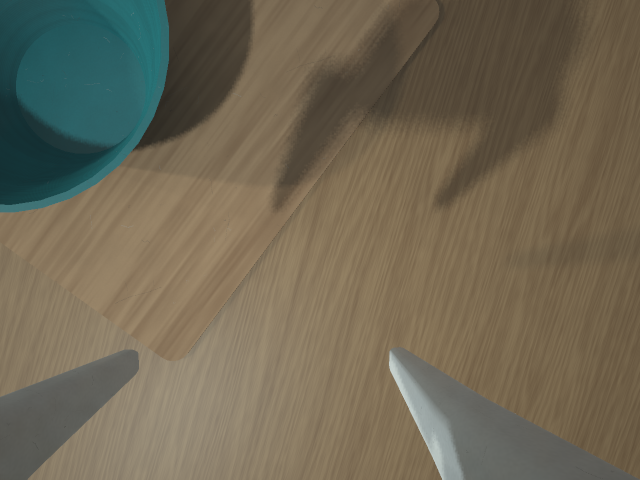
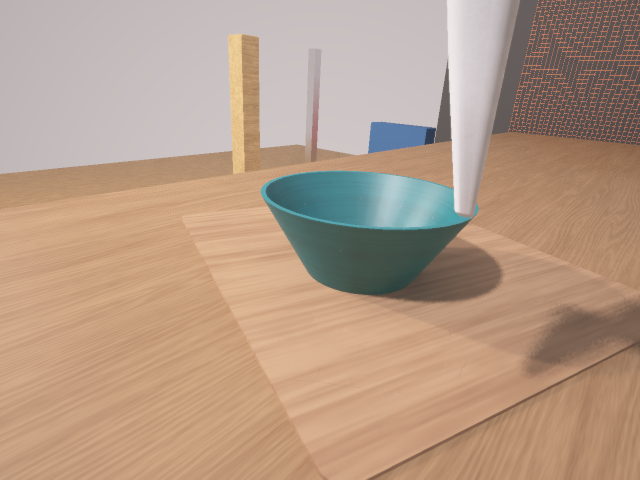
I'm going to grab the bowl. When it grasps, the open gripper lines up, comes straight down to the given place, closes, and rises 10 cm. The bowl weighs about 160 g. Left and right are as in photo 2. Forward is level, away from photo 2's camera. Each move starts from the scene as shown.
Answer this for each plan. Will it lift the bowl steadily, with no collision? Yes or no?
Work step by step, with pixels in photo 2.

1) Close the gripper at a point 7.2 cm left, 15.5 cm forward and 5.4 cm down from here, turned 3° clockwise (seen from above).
Open fingertips: (287, 213) and (404, 239)
Their height above the table: 4.0 cm
Way in: a finger hits the bowl at (278, 203).
Answer: No

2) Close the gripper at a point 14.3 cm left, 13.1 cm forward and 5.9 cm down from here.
Open fingertips: (180, 226) and (295, 254)
Their height above the table: 3.5 cm
Way in: a finger hits the bowl at (299, 214).
Answer: No
